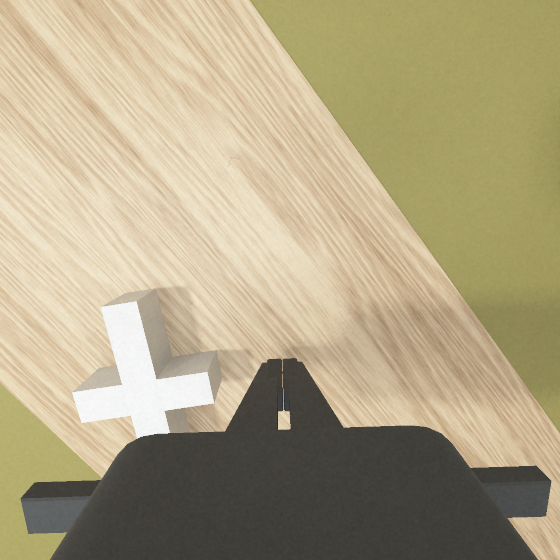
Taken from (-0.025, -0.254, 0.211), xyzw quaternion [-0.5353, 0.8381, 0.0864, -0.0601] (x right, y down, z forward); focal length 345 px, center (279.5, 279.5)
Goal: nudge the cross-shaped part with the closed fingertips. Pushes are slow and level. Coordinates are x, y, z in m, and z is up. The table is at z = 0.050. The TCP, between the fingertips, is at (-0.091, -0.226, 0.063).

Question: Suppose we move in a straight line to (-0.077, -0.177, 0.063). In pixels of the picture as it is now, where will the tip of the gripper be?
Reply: (175, 380)

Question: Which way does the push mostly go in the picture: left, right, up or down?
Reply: left

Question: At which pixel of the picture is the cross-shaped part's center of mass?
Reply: (152, 384)

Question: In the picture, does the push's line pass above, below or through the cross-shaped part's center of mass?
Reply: Through it

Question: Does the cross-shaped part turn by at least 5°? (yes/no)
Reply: no

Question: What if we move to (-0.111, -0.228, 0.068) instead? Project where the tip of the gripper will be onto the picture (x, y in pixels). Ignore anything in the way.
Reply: (305, 404)
